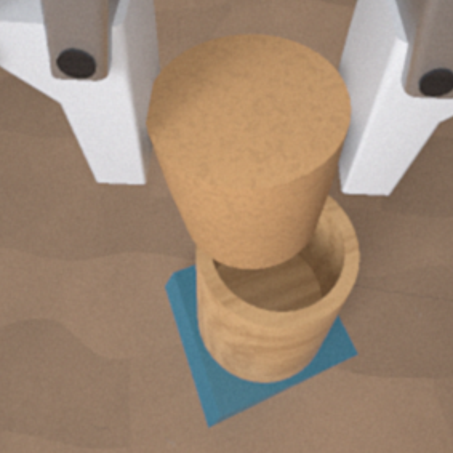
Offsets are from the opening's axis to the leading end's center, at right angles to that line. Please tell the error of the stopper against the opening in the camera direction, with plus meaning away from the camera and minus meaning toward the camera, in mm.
-1.9 mm
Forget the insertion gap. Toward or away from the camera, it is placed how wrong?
Too much toward the camera
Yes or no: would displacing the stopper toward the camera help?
No
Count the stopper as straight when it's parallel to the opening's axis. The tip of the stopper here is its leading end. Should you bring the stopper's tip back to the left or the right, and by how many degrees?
The left, 5°
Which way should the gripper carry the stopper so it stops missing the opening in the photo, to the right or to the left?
It should carry it to the right.
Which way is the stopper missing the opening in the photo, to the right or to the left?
It's missing it to the left.
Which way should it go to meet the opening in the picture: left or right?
Right
